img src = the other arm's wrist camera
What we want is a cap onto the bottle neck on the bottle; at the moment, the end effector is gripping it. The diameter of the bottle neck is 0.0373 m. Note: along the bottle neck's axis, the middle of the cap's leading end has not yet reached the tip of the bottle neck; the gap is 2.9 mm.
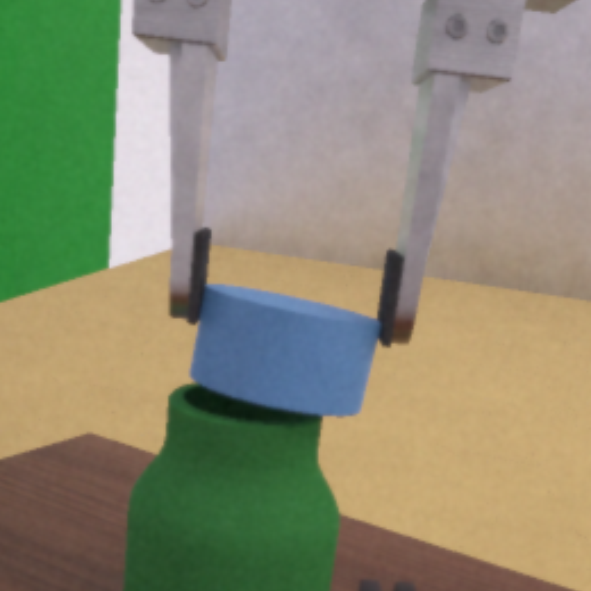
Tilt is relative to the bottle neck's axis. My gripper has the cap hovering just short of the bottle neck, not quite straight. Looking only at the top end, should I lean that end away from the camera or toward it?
Toward the camera.
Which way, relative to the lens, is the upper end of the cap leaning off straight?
Away from the lens
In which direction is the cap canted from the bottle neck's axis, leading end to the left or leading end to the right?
left
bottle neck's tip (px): (246, 401)
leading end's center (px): (275, 392)
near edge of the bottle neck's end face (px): (243, 423)
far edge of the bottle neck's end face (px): (249, 382)
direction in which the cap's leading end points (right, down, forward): [-0.21, 0.93, 0.31]
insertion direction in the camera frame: [-0.11, 0.91, 0.40]
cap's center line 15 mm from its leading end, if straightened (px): (282, 330)
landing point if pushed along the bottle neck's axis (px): (273, 404)
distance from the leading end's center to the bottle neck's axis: 7 mm
